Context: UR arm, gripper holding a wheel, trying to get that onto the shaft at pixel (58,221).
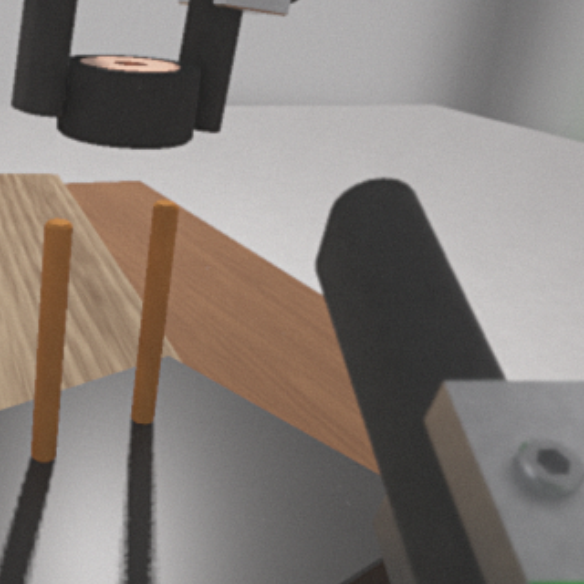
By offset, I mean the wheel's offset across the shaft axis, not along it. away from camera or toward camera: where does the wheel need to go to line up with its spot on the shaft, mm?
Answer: toward camera, 6.0 mm

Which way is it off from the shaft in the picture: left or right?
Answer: Right

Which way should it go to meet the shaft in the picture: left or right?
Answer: Left

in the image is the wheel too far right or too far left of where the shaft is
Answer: too far right
